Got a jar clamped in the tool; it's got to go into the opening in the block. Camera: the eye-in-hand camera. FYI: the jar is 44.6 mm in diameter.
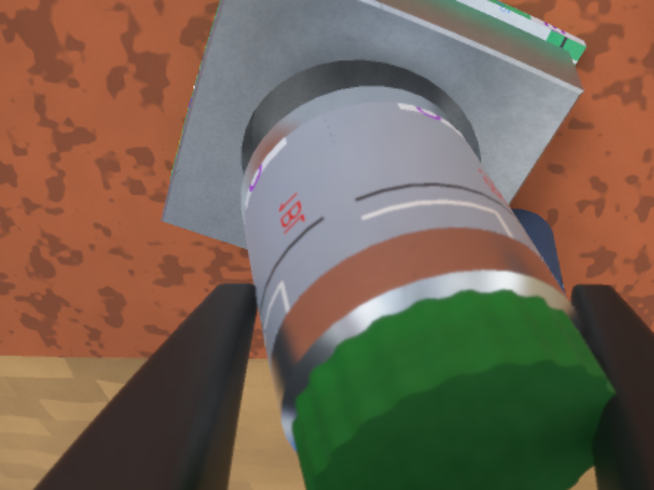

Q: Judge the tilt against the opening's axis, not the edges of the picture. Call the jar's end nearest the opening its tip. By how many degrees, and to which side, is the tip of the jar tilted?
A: 17° to the left
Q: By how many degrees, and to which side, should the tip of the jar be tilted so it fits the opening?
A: 17° to the right
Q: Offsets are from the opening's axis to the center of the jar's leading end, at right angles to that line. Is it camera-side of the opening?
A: Yes.
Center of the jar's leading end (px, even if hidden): [356, 186]
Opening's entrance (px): [359, 169]
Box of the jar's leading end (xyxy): [251, 92, 456, 267]
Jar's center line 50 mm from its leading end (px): [434, 383]
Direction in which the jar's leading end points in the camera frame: [-0.33, -0.65, 0.69]
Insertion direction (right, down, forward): [-0.03, -0.68, 0.74]
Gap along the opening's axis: 8.2 mm
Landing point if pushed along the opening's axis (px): [359, 162]
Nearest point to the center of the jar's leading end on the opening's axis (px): [356, 193]
